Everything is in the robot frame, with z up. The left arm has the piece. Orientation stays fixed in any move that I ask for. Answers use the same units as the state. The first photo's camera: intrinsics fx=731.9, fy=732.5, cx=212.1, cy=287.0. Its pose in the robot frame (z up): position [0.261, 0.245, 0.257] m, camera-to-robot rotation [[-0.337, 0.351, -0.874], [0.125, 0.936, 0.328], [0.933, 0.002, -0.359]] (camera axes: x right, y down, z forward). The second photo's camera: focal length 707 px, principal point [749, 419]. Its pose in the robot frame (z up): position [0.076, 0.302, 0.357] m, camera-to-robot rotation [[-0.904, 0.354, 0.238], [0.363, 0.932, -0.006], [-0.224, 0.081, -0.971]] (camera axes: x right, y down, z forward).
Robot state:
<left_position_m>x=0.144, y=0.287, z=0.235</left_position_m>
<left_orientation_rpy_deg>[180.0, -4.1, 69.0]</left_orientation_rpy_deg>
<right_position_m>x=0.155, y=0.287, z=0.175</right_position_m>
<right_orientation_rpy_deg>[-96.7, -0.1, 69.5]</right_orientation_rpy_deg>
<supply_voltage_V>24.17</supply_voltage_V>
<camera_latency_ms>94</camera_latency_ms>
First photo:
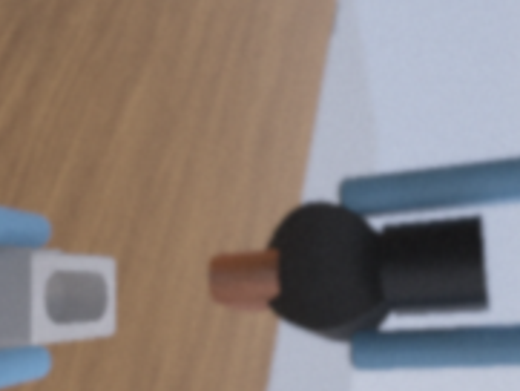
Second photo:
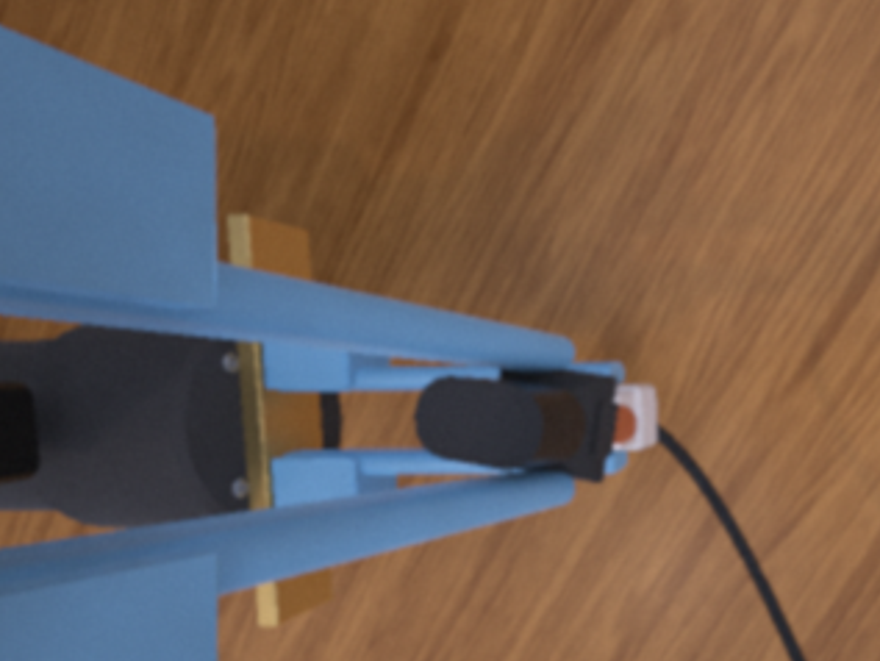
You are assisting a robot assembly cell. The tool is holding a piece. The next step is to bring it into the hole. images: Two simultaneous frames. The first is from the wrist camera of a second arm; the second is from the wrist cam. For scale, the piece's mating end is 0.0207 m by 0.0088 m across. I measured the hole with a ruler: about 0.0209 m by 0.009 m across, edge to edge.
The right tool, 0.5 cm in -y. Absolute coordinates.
x=0.155, y=0.282, z=0.175
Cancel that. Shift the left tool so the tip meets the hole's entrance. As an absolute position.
x=0.160, y=0.283, z=0.214
